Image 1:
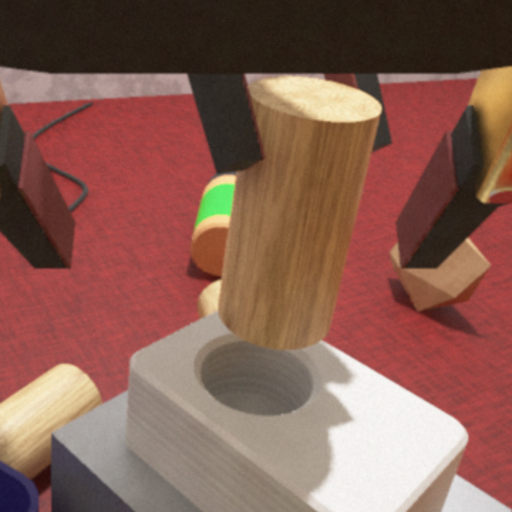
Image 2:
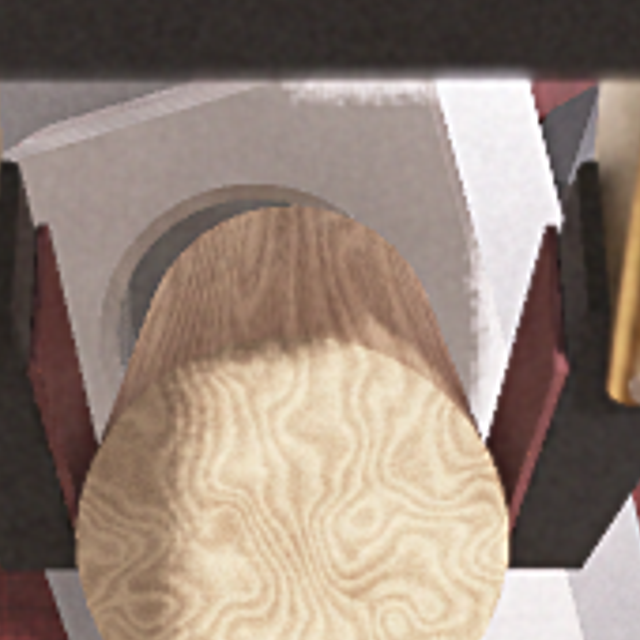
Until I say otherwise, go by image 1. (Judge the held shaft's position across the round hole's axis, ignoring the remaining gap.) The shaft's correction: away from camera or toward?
Toward the camera.
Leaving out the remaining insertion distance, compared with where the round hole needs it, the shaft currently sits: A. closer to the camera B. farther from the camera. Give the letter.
B
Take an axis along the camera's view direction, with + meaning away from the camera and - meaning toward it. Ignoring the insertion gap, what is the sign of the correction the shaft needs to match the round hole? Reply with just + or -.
-
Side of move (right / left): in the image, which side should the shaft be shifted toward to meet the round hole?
Left
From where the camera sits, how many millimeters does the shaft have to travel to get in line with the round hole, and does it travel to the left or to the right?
1.8 mm, to the left
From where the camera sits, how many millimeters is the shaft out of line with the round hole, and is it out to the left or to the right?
1.8 mm, to the right
